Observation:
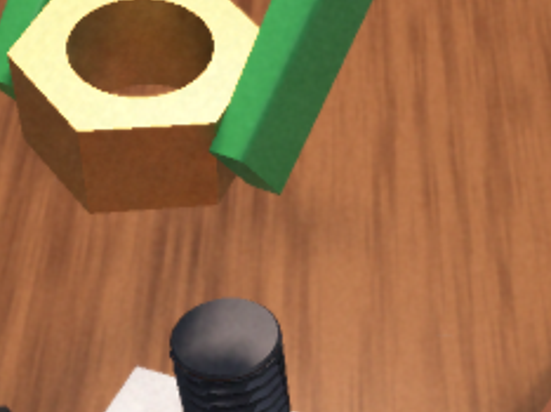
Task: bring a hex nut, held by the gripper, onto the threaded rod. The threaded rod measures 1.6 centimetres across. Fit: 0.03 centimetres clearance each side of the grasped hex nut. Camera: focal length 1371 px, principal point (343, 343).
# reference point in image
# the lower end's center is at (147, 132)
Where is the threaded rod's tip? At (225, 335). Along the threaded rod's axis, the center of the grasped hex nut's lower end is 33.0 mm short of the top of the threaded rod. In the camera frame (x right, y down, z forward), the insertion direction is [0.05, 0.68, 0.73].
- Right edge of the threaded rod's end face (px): (277, 326)
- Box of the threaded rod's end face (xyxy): [172, 297, 277, 374]
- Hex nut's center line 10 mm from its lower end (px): (142, 70)
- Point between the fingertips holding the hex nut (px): (129, 135)
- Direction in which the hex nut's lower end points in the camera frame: [-0.05, 0.59, 0.81]
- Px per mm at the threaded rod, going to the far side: 5.3
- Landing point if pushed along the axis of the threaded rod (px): (184, 320)
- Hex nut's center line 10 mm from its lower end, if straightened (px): (134, 63)
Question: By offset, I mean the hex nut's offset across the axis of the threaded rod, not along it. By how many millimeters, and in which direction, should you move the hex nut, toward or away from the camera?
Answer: 4.2 mm toward the camera
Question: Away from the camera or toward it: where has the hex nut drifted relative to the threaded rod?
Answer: Away from it
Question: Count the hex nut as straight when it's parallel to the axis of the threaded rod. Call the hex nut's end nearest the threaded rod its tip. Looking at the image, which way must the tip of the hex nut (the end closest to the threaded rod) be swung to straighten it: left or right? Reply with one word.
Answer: right
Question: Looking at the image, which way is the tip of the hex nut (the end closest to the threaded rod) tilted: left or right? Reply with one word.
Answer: left
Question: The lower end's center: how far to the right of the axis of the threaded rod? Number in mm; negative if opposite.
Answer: -5.1
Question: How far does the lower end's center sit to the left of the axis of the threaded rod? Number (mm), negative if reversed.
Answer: +5.1
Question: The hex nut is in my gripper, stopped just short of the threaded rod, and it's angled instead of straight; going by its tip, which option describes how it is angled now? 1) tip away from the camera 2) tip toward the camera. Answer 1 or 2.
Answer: 1
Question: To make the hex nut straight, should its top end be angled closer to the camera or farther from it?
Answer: It should be angled farther from the camera.
